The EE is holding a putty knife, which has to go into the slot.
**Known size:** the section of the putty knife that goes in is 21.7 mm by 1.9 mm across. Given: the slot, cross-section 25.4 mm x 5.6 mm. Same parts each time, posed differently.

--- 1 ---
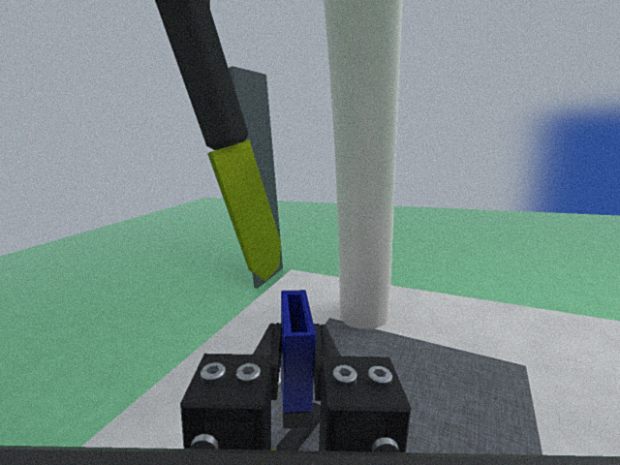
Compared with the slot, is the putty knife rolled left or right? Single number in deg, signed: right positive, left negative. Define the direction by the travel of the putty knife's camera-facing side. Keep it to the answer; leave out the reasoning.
-31.2
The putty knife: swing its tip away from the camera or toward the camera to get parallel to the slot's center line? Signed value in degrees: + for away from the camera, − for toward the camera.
-1.6
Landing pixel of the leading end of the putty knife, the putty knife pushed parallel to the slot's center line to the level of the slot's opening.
(271, 294)
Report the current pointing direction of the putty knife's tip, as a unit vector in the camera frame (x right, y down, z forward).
[0.26, 0.92, 0.31]
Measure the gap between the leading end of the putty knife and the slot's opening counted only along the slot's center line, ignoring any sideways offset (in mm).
9.6 mm

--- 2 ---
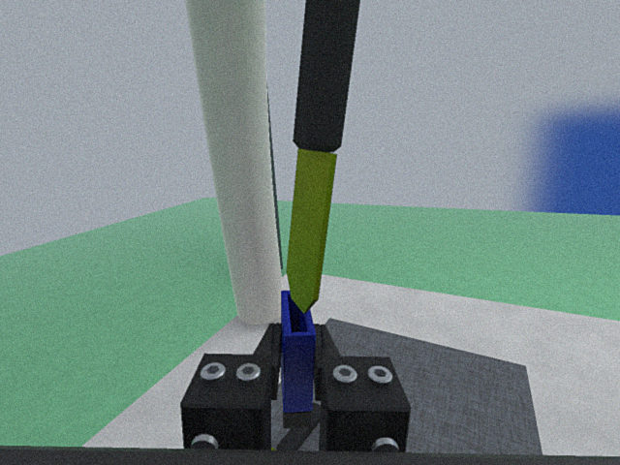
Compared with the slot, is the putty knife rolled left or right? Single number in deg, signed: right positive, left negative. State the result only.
19.0
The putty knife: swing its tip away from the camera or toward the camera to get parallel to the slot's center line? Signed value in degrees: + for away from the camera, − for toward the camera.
1.7
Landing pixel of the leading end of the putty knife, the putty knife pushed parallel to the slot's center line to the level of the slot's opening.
(297, 325)
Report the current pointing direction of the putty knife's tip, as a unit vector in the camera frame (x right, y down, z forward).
[-0.10, 0.96, 0.25]
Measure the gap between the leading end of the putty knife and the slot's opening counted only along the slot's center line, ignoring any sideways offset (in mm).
7.8 mm

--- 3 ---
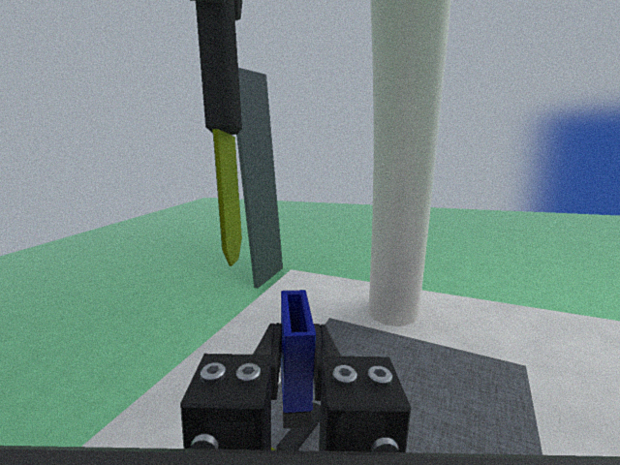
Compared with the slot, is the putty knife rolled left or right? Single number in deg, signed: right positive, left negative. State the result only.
-9.6
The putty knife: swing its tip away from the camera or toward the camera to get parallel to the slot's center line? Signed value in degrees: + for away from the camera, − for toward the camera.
8.5
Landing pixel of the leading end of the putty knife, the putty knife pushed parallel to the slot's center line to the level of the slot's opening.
(235, 288)
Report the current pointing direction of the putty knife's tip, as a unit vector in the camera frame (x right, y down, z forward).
[0.04, 0.99, 0.14]
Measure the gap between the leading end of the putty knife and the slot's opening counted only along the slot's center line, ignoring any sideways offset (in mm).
11.9 mm

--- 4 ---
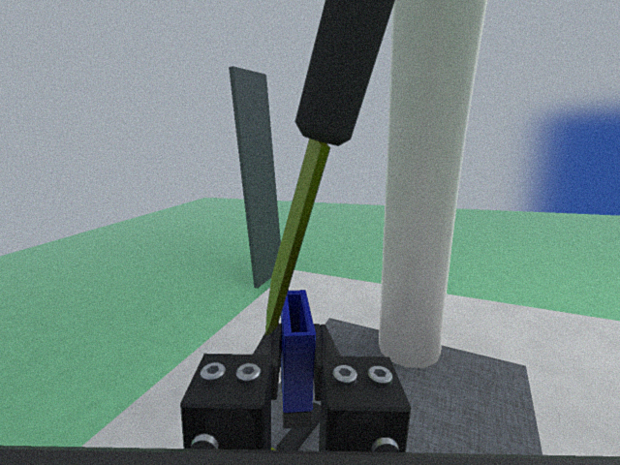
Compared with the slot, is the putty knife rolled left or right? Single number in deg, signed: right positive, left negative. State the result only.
-1.1
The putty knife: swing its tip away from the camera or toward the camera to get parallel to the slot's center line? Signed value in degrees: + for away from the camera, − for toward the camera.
-5.0
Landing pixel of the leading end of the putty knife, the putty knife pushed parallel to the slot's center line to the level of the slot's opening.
(267, 361)
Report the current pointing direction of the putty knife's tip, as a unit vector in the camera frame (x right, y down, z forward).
[-0.26, 0.90, 0.34]
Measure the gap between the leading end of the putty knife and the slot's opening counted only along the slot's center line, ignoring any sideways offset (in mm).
13.1 mm

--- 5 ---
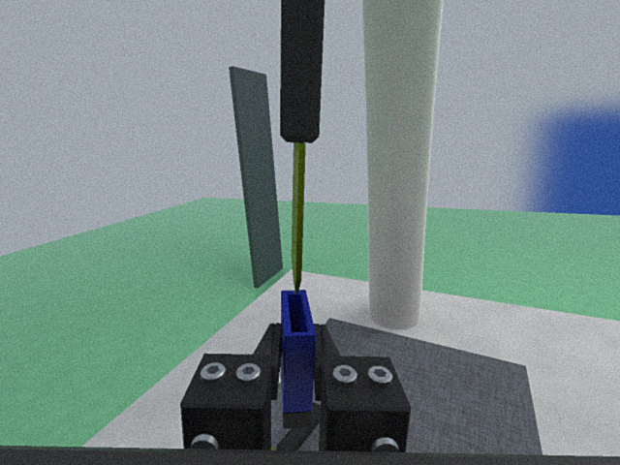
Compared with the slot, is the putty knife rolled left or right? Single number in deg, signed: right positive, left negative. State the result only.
0.0
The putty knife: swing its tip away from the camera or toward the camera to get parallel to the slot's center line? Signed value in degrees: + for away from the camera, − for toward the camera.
0.6
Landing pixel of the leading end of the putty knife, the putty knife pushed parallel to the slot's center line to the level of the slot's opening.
(294, 310)
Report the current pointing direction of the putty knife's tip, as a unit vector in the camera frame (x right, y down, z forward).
[-0.03, 0.96, 0.27]
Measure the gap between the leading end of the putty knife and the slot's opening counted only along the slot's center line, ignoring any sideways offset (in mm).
9.5 mm

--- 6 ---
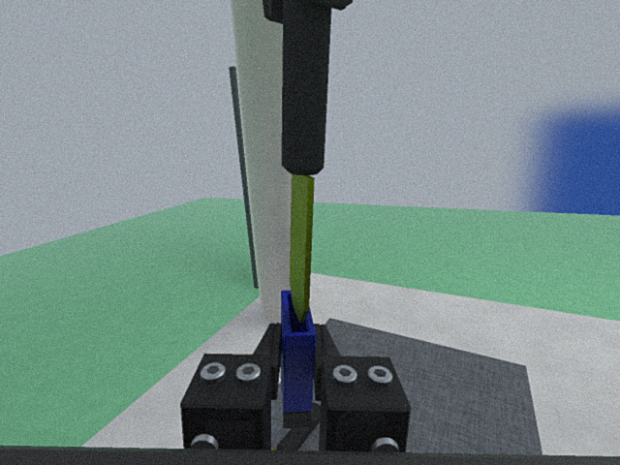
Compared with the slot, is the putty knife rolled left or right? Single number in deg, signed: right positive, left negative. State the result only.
8.6
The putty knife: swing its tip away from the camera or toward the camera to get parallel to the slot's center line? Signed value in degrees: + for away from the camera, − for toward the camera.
0.0
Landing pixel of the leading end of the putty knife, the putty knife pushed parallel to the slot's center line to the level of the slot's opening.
(297, 315)
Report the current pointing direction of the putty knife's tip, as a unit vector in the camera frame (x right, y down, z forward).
[-0.03, 0.96, 0.28]
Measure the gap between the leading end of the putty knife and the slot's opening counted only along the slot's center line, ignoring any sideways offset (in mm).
0.4 mm

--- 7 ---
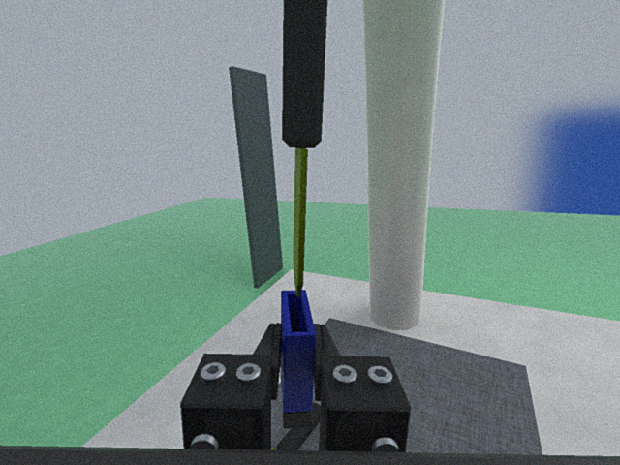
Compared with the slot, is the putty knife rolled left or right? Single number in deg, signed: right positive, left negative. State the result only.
0.0
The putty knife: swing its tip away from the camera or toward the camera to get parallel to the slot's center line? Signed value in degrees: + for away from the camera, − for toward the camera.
0.0
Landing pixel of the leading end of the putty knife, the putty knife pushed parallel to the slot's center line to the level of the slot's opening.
(296, 309)
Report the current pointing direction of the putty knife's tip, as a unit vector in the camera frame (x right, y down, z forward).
[-0.03, 0.96, 0.28]
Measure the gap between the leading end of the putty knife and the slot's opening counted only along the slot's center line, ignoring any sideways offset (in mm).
8.1 mm
